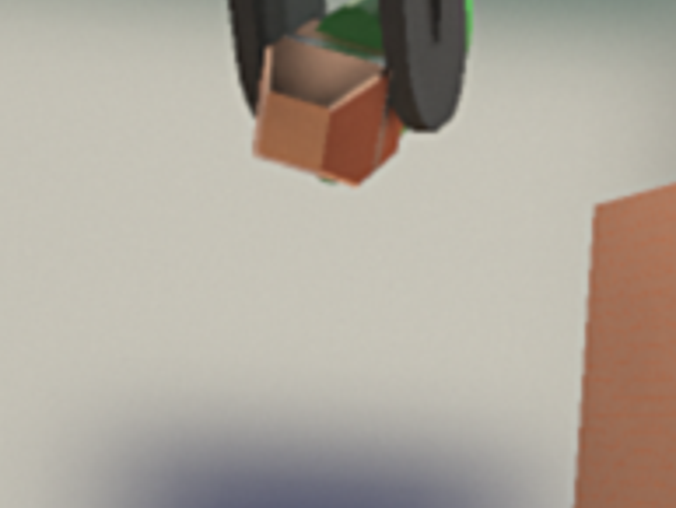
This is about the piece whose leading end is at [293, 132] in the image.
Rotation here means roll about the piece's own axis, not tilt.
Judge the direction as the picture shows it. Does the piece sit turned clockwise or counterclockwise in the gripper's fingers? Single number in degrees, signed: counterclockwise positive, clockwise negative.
-15
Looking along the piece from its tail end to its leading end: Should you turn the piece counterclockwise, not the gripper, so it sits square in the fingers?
no
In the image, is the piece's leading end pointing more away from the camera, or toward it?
toward
